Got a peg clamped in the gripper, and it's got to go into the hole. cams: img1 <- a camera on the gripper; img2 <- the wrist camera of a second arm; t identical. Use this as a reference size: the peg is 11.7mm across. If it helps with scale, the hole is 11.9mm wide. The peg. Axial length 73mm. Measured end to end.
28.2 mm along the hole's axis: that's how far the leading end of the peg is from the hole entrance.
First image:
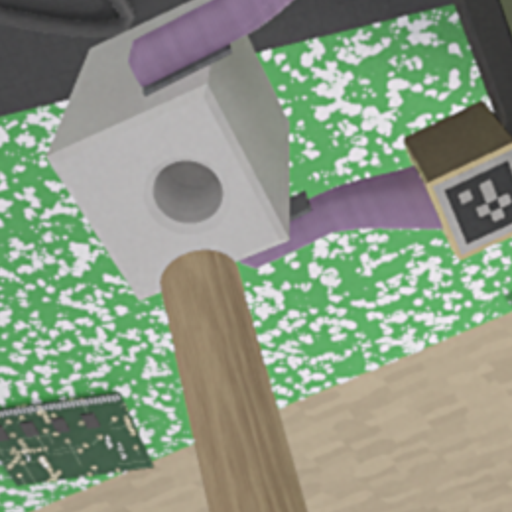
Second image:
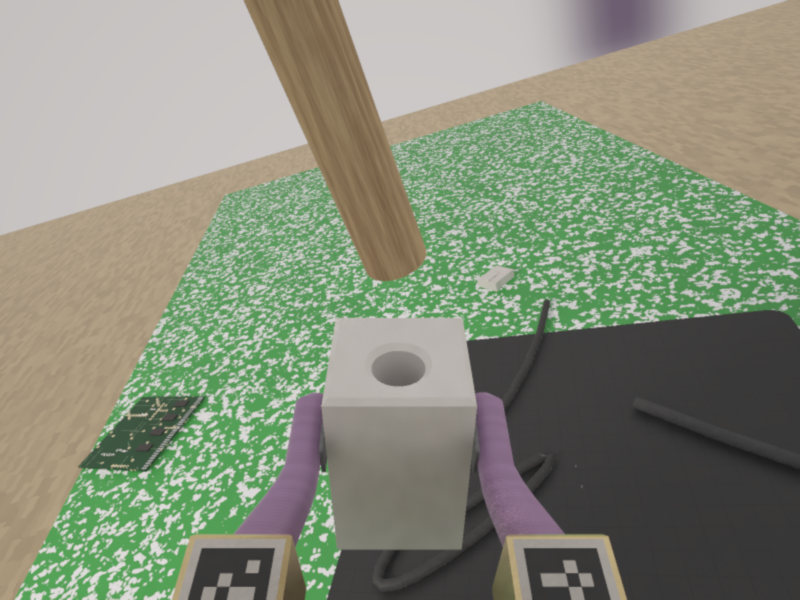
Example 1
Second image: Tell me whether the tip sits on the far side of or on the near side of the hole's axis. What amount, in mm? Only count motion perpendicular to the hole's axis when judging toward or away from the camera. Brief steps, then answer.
The second image: tip at (395, 259), hole at (398, 363)
The first image: tip at (199, 278), hole at (187, 196)
Let g be the gap along the axis, d the offset away from the second image's camera, and s the offset to the right in the second image
s ≈ -0.5 mm
In the second image it looks 18.7 mm out along the axis: 0.76 g + 0.65 d = 18.7
In the first image it looks 3.7 mm across the axis (right is positive): -0.81 d - 0.59 s = 3.7
Solving: g = 28.2 mm, d = -4.2 mm
=> Near side, 4.2 mm

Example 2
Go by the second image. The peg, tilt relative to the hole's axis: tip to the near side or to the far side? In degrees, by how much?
Far side, 7°

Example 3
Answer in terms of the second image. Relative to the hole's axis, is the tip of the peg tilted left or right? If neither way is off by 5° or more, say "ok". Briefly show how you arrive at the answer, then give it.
Tip at (395, 259)
30 mm back along its center line: (333, 105)
If it were straight, that would be at (395, 88)
The difference has a component of 60.7 px left
At about 6.64 px/mm, that's 60.7 / 6.64 = 9.1 mm
Its back end leans asin(9.1 / 30) = 18° that way, so its tip points right
=> Right

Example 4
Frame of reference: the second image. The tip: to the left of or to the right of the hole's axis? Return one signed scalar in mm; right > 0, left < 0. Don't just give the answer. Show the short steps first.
Tip at (395, 259), hole at (398, 363)
Gap along the axis ≈ 28.2 mm
Pushed straight in, it lands at (396, 376)
Its miss has a component of 2.2 px left
Scale that way ≈ 4.66 px/mm
Offset = 2.2 / 4.66 = 0.5 mm
=> -0.5

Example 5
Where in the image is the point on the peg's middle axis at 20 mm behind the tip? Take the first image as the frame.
(225, 382)

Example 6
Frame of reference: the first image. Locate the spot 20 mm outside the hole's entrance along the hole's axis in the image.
(177, 257)

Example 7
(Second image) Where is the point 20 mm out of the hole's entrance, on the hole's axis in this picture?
(398, 285)

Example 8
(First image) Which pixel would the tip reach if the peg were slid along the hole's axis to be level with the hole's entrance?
(210, 189)

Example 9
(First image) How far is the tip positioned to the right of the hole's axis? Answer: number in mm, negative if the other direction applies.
3.7

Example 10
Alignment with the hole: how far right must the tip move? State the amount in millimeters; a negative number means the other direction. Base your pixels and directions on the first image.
-3.7
